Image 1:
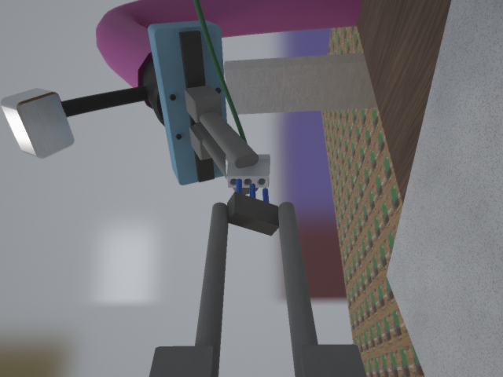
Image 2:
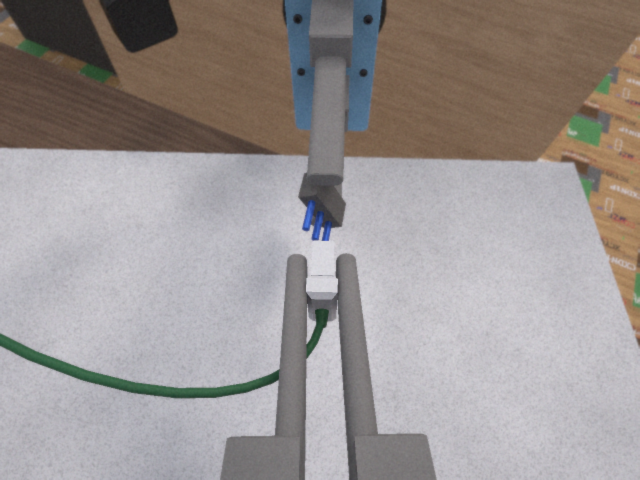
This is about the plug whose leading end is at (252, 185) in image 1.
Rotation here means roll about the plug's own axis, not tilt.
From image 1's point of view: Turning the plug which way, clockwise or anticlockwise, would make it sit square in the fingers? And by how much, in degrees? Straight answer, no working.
Anticlockwise, 27°
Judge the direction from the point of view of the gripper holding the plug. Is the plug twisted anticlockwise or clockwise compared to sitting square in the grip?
Clockwise
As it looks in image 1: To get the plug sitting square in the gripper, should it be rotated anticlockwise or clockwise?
Anticlockwise
